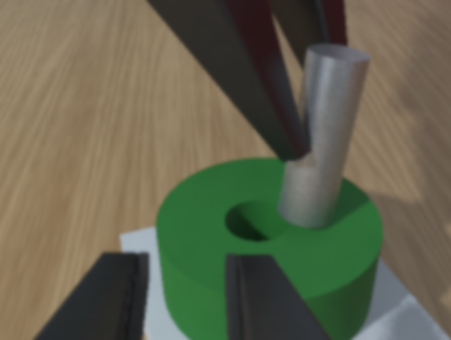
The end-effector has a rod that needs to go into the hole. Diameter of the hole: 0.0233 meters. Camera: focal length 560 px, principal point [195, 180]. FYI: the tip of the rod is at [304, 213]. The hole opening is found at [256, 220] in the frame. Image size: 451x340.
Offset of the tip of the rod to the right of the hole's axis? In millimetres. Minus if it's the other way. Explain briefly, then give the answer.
Leading end at [304, 213], hole at [256, 220]
Gap along the axis ≈ 2.1 mm
Pushed straight in, it lands at [304, 217]
Its miss has a component of 47.5 px to the right
Scale that way ≈ 2.84 px/mm
Offset = 47.5 / 2.84 = 16.7 mm
Answer: 16.7

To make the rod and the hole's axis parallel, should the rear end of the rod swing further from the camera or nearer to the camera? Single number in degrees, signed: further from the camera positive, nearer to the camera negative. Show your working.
If it were straight, the rod would be seen about 52° from end-on
It's seen about 61° from end-on
Its rear end leans 61 - 52 = 9° further from the camera, so its leading end points nearer to the camera
Answer: -9

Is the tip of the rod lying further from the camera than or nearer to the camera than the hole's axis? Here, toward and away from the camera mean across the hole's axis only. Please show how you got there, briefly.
Leading end at [304, 213], hole at [256, 220]
Gap along the axis ≈ 2.1 mm
Pushed straight in, it lands at [304, 217]
Its miss has a component of 4.9 px further from the camera
Scale that way ≈ 1.77 px/mm
Offset = 4.9 / 1.77 = 2.8 mm
Answer: further

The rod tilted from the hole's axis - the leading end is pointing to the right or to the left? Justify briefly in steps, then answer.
Leading end at [304, 213]
50 mm back along its center line: [334, 75]
If it were straight, that would be at [314, 83]
The difference has a component of 20.8 px to the right
At about 3.32 px/mm, that's 20.8 / 3.32 = 6.3 mm
Its rear end leans asin(6.3 / 50) = 7° that way, so its leading end points to the left
Answer: left
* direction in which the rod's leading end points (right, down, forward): [-0.09, 0.89, 0.46]
